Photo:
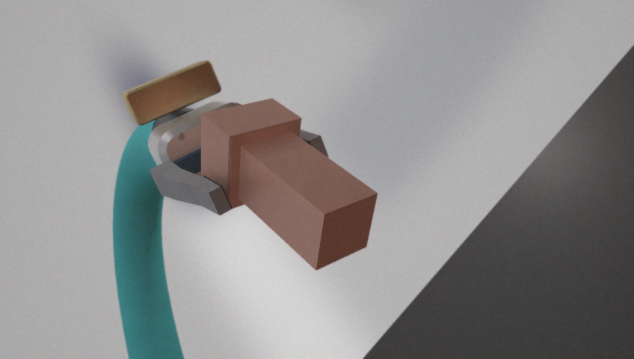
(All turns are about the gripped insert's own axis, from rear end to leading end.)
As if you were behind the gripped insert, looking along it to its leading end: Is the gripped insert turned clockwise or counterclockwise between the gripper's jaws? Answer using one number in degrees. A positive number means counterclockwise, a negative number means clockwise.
17
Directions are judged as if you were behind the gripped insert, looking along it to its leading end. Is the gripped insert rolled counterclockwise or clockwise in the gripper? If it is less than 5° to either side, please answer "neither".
counterclockwise
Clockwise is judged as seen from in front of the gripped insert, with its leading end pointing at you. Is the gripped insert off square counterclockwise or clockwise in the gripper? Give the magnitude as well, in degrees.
clockwise, 17°
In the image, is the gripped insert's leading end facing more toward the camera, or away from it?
toward
